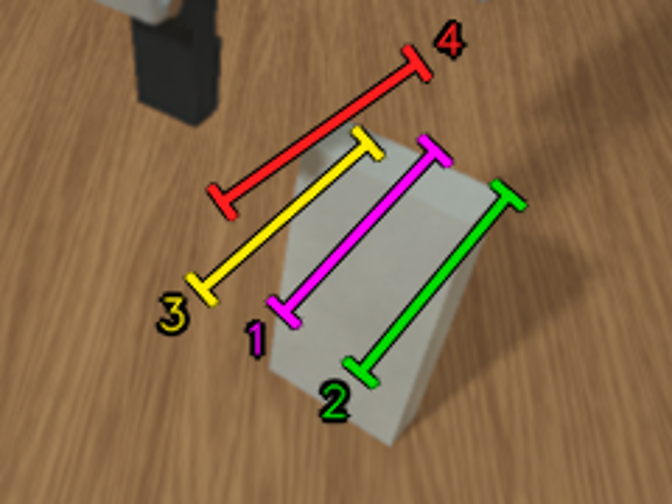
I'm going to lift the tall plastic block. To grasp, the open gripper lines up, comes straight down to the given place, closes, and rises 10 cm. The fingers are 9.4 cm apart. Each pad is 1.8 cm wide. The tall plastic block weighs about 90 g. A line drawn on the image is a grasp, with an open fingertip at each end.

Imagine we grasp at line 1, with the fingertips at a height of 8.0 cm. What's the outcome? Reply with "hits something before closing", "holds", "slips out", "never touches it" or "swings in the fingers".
holds
